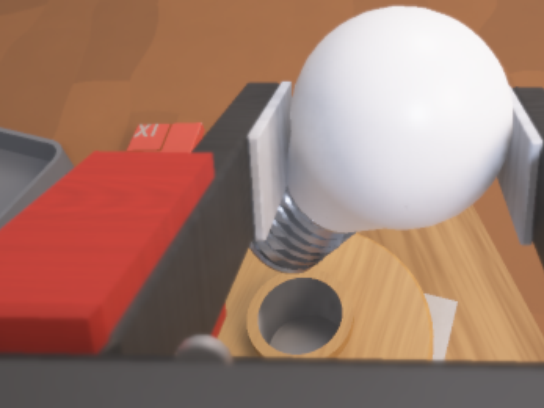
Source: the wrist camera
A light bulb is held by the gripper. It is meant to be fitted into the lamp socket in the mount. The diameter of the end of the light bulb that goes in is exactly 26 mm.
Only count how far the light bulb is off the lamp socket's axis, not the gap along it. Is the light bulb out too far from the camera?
Yes
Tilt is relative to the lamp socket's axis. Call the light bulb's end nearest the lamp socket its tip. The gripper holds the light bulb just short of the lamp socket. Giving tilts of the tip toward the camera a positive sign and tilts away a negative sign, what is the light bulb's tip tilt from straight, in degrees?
-12°
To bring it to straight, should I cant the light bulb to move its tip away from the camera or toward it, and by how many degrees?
Tip toward the camera, 12°
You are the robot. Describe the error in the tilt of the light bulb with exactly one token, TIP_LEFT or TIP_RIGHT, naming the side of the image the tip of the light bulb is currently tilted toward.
TIP_LEFT
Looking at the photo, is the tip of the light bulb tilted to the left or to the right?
To the left.
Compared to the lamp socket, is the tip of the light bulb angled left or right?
Left.
